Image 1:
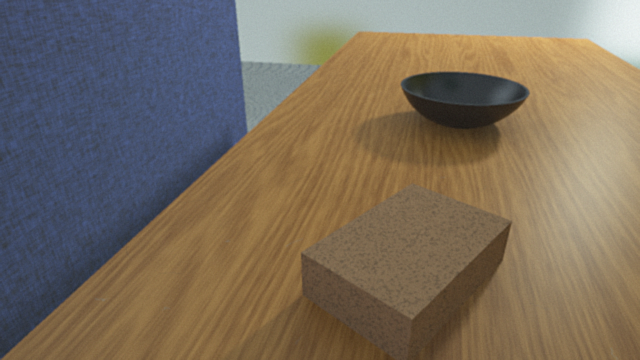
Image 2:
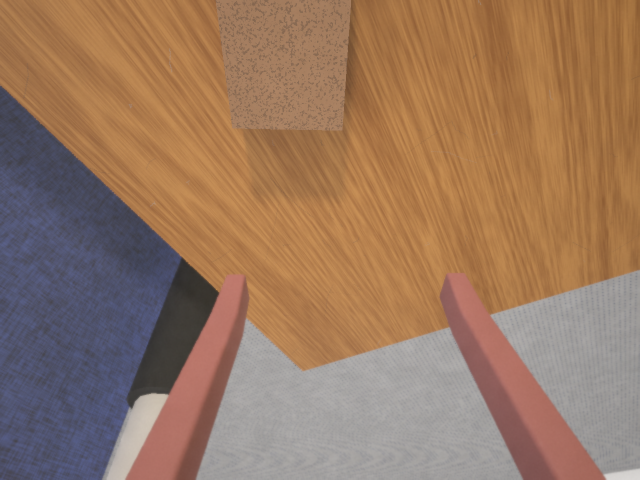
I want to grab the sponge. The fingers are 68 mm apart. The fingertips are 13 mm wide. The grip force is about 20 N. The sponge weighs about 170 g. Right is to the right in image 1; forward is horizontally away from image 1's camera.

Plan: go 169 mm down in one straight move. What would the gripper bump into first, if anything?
The sponge
